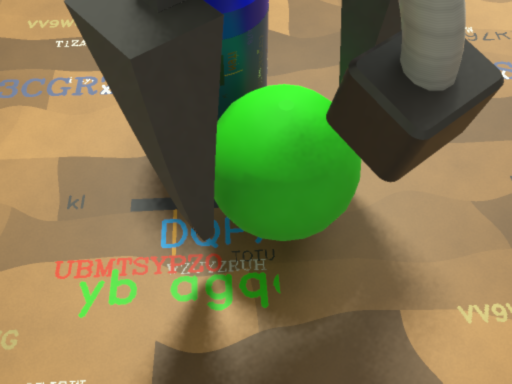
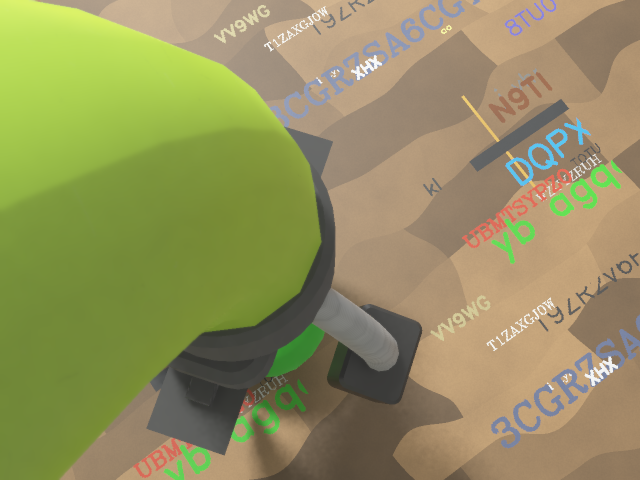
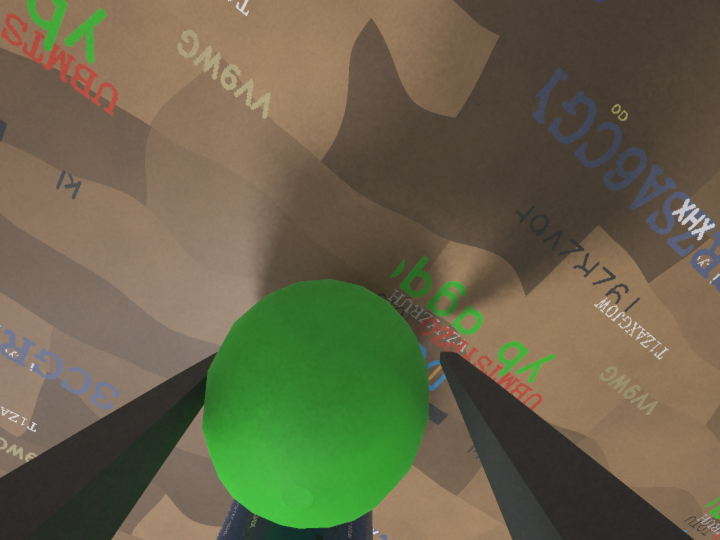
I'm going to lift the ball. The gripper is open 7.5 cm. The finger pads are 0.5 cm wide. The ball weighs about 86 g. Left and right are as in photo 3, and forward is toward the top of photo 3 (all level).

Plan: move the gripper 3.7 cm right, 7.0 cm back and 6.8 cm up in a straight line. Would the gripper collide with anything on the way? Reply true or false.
true
